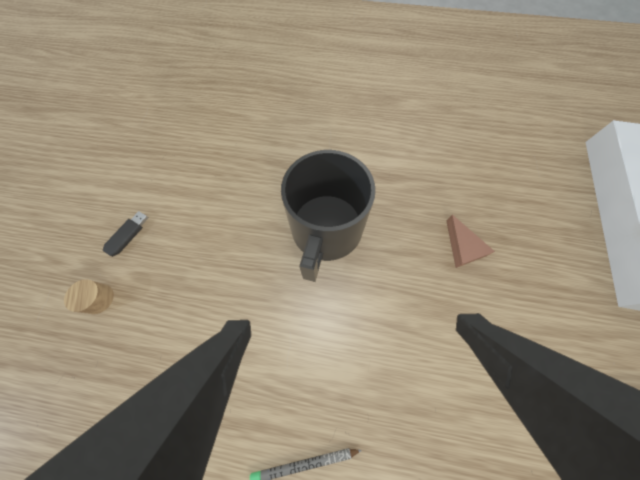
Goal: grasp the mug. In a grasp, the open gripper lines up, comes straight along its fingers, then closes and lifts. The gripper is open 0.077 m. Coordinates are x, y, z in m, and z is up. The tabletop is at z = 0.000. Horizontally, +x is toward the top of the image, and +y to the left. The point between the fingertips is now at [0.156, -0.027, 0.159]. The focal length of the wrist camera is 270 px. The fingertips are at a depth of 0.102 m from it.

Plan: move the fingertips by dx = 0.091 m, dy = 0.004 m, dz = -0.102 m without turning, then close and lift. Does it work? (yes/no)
yes

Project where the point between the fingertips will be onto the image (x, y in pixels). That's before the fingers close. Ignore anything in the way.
[331, 222]

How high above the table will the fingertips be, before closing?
0.057 m

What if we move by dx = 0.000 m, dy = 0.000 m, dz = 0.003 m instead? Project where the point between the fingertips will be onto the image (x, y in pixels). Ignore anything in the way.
[354, 324]

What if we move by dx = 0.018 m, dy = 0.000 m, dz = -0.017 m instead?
[347, 286]
